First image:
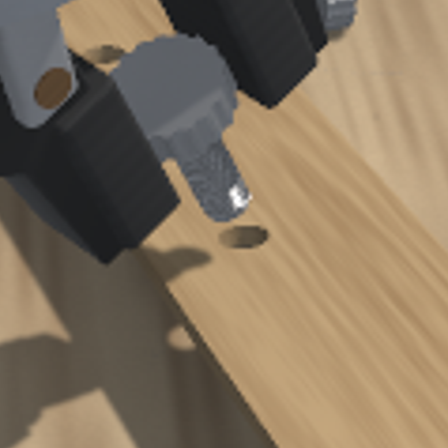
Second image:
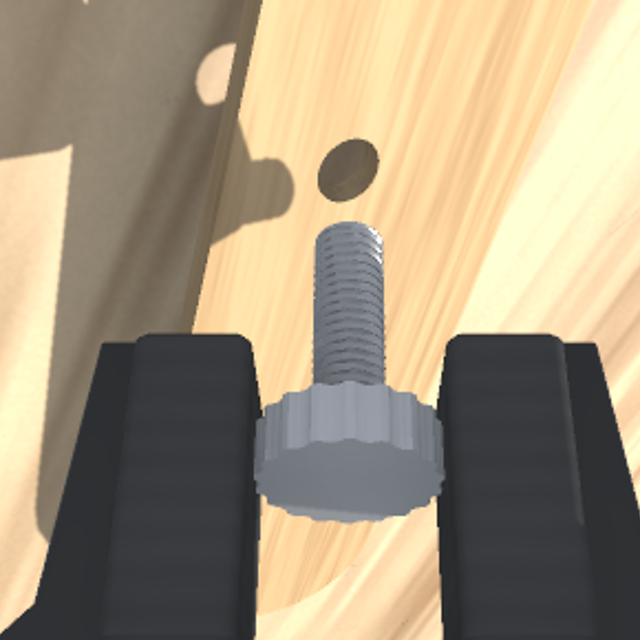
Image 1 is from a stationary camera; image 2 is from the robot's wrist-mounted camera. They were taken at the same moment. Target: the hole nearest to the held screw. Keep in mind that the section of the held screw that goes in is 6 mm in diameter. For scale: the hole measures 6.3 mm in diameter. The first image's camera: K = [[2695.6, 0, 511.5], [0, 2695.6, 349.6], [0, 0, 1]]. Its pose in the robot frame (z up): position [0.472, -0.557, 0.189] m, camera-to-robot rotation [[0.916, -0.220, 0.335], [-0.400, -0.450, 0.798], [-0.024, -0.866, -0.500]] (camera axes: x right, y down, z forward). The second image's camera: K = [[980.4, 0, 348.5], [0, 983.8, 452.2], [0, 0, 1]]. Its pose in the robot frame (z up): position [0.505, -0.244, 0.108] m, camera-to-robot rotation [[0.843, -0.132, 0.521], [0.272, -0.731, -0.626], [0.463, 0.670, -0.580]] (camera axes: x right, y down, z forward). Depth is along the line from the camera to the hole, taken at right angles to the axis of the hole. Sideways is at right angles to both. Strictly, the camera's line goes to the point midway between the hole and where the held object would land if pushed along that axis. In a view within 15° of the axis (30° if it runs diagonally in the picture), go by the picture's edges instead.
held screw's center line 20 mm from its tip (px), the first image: [173, 102]
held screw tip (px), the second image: [348, 242]
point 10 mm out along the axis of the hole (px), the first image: [237, 161]
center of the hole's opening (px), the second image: [348, 171]
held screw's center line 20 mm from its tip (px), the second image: [348, 447]
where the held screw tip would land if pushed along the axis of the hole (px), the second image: [314, 202]

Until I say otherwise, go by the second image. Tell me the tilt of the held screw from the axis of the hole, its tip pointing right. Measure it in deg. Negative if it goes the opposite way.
30

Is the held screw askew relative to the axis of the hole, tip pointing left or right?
right

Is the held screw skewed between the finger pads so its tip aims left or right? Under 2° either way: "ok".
ok
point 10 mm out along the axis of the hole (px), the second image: [403, 231]

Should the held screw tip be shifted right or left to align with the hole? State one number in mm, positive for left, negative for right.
-4.1

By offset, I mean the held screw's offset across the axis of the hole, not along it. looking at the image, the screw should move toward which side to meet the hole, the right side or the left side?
the right side
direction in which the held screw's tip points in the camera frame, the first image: [0.21, 0.51, 0.83]
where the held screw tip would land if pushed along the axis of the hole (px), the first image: [231, 252]
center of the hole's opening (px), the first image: [243, 237]
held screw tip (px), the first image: [226, 202]
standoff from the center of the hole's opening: 6.7 mm
